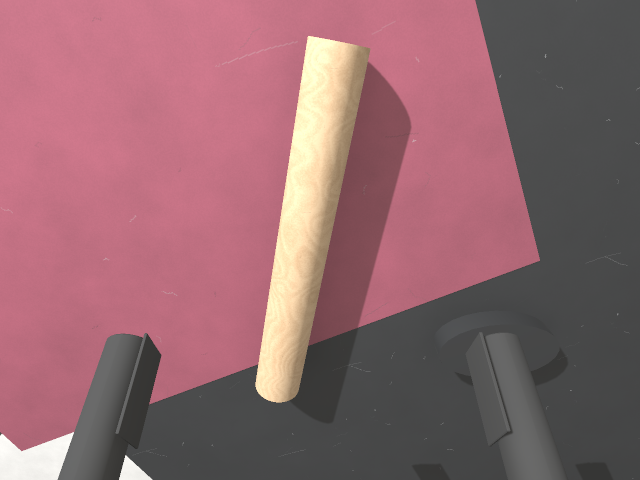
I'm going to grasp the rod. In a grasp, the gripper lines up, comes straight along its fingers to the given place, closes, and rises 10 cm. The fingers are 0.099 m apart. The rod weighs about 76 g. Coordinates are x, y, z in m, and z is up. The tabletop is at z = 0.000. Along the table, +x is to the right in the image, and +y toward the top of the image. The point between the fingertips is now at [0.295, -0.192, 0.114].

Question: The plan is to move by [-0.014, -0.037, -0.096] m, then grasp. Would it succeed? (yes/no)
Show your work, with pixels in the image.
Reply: Open fingertips: [201, 286] and [378, 286]
Their height above the table: 0.018 m
Way in: clear.
The fingers overlap it by 0.015 m from their tips.
Width at the pads: 0.029 m
Once gripped, the pads press on it about 15° from head-on.
Weight: about 76 g
Center of mass: [302, 245]
The pads can hold that.
Answer: yes

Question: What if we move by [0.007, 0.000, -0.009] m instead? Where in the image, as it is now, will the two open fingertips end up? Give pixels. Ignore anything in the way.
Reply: [185, 326] and [483, 325]

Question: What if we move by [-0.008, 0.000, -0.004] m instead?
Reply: [134, 336] and [442, 335]

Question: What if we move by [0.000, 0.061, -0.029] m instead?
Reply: [154, 127] and [470, 128]

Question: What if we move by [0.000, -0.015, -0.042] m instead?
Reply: [196, 307] and [431, 306]
